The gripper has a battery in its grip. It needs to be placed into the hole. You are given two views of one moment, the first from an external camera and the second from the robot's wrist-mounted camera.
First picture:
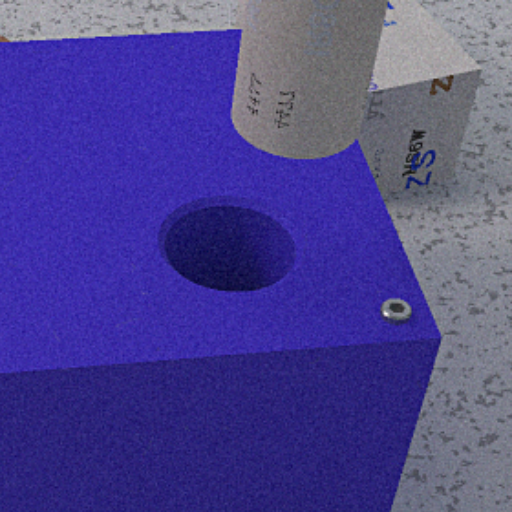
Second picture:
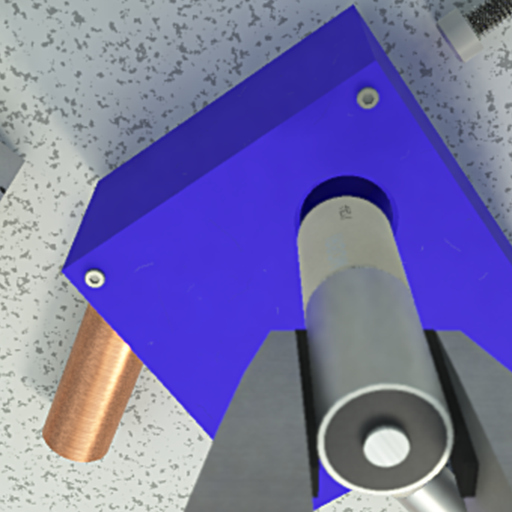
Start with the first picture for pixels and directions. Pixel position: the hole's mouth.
(230, 242)
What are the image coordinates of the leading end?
(295, 120)
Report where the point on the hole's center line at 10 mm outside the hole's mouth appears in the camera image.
(237, 190)
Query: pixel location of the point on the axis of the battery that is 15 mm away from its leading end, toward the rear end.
(311, 27)
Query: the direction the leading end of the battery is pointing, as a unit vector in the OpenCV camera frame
[-0.03, 0.65, 0.76]
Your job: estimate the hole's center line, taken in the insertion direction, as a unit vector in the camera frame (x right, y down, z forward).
[-0.02, 0.66, 0.75]
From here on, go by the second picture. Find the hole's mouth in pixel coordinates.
(346, 220)
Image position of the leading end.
(344, 239)
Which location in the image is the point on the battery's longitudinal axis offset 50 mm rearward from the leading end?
(373, 380)
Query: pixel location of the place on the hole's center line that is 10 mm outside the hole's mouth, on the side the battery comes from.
(350, 240)
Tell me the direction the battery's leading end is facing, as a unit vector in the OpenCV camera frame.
[0.00, -0.43, 0.90]
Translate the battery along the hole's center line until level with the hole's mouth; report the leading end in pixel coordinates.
(336, 193)
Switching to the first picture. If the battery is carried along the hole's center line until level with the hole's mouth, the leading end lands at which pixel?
(275, 246)
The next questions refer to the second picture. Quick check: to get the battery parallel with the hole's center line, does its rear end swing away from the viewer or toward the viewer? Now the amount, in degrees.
away, 1 degree
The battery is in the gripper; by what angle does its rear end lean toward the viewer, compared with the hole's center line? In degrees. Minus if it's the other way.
1
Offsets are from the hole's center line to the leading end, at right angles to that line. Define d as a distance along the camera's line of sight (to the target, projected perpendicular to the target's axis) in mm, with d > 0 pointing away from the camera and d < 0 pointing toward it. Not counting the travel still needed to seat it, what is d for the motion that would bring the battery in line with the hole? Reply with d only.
6.9
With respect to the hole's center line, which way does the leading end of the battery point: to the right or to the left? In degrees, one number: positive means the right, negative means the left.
-1
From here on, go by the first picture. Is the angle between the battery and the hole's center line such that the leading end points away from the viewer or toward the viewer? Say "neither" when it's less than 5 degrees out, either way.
neither
